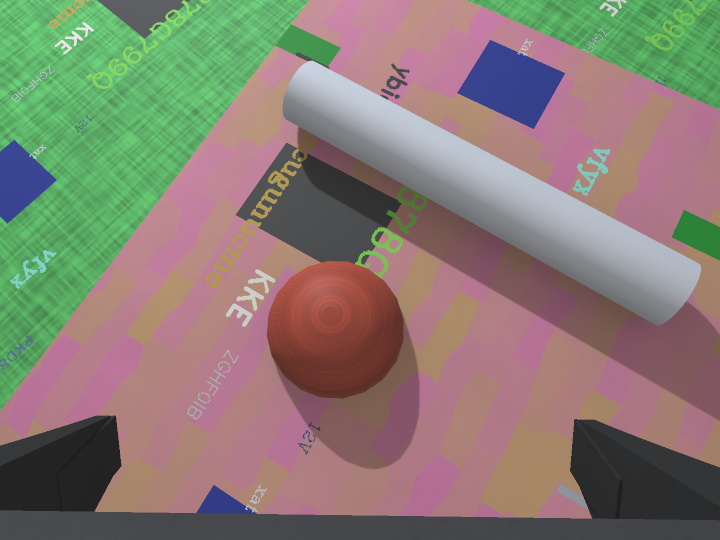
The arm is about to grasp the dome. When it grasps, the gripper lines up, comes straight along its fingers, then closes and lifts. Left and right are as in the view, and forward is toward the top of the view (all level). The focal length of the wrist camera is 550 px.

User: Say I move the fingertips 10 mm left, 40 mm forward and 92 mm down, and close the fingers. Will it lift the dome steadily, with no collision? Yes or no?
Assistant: No
